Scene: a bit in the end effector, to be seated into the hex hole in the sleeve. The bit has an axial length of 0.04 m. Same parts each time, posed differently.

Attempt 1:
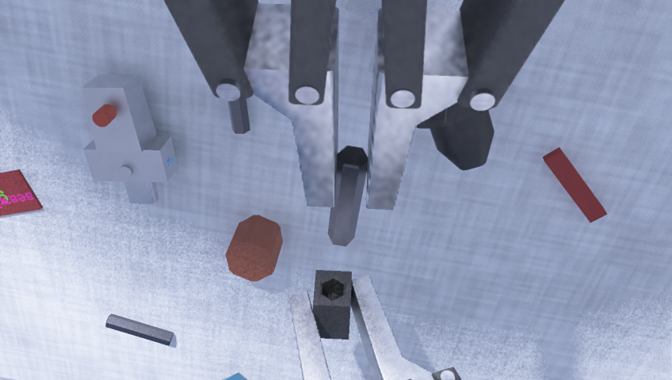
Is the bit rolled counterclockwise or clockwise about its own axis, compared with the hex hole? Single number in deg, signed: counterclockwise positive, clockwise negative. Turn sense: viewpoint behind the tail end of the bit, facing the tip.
24
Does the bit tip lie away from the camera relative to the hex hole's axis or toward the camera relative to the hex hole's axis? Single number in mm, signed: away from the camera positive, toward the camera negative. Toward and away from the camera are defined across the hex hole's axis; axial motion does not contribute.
-0.2
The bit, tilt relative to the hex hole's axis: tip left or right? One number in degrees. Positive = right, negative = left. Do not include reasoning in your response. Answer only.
-4
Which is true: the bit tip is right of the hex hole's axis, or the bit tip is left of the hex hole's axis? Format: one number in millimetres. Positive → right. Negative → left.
2.4

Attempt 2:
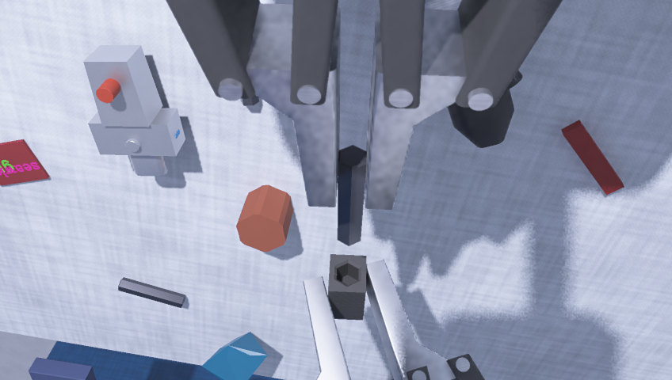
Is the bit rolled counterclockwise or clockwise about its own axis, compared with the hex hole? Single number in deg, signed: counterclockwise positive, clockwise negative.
0
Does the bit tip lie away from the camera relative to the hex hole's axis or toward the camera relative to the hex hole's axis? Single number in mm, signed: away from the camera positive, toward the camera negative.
0.0
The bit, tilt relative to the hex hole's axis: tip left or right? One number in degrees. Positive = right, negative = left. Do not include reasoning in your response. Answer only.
0
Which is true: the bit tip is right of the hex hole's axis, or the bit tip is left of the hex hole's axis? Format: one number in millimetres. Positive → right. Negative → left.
0.0

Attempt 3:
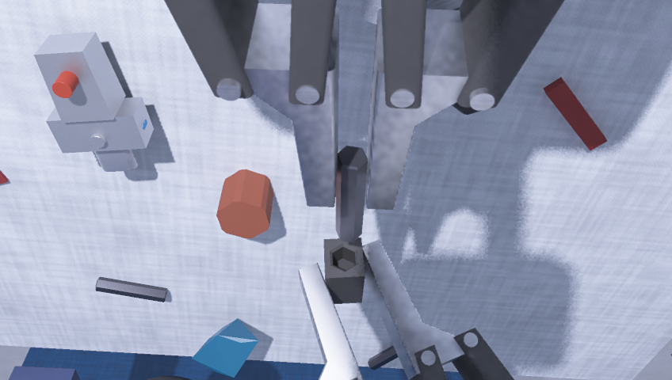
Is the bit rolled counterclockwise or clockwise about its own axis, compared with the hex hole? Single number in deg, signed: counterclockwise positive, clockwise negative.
15
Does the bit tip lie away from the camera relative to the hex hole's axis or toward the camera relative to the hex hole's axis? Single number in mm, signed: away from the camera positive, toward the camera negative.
1.3
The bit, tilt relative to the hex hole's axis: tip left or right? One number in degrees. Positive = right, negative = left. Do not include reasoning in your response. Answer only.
0
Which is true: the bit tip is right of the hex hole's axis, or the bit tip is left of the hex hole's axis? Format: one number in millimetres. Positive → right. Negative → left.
1.2

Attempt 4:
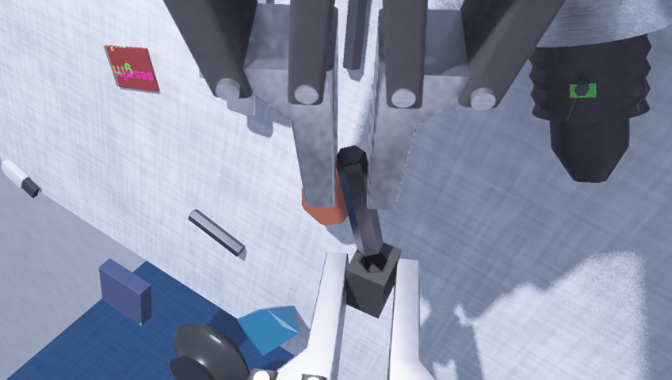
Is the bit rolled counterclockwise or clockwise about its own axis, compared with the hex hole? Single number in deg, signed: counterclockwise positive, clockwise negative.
4
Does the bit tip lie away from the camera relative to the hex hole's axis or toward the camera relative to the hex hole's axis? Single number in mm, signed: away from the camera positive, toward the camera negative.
0.6
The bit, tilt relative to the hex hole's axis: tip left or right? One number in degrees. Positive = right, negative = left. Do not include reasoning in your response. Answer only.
12
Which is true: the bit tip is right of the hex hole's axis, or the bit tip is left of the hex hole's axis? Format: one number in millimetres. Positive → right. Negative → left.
-1.7

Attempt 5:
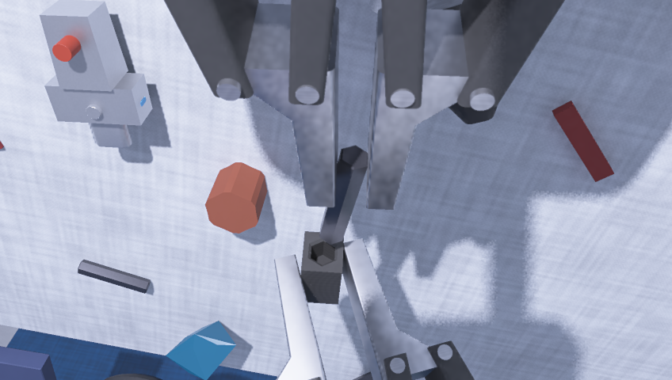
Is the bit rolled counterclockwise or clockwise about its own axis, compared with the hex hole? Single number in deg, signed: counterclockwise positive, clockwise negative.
-2
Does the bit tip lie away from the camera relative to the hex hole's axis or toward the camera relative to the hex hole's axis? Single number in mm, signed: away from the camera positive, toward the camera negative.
2.0
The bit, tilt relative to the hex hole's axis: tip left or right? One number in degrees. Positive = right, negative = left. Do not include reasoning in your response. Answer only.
-6
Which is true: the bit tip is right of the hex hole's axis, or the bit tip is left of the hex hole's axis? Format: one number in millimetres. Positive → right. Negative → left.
2.2

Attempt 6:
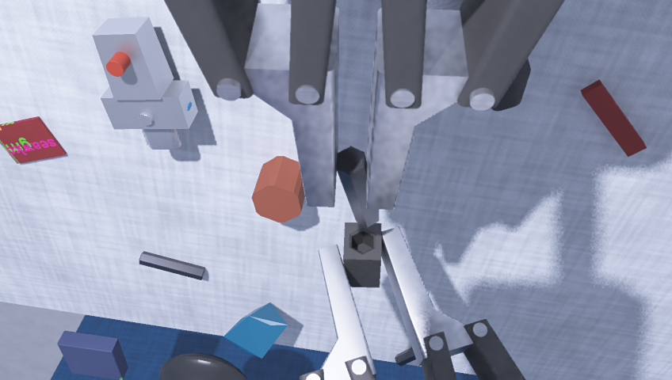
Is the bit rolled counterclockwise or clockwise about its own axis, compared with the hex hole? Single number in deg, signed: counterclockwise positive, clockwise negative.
0
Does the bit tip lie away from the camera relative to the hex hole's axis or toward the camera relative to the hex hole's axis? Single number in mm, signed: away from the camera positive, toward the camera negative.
-1.1
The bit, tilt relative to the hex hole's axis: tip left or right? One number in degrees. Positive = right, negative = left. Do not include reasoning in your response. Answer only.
7
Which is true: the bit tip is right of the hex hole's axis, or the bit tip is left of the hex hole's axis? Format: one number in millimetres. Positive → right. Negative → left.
1.7

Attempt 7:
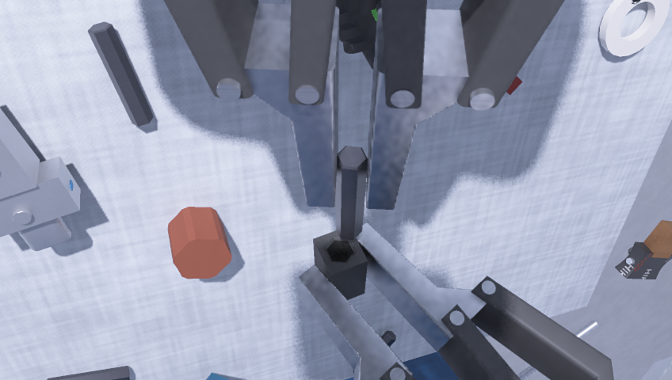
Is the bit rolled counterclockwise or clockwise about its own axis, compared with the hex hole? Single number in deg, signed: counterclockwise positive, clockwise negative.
-3
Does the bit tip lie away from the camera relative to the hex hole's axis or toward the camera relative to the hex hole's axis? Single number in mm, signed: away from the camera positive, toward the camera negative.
3.2
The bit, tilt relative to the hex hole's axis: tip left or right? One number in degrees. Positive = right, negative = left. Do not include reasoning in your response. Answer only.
0
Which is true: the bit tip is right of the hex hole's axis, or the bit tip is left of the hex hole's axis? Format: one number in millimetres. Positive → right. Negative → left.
2.6

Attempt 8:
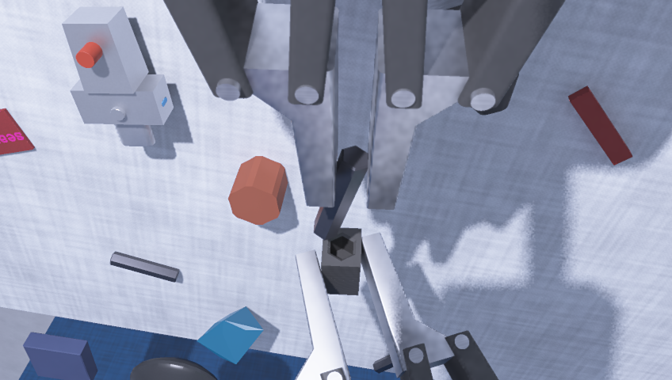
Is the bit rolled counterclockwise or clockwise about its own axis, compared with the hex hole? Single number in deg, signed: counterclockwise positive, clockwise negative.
0
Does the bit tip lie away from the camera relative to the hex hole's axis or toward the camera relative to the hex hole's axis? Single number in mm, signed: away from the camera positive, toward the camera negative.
-0.5
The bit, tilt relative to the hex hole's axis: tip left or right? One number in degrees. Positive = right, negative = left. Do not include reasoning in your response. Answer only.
-13
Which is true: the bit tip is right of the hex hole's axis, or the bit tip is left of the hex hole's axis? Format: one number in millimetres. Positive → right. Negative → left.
-5.4
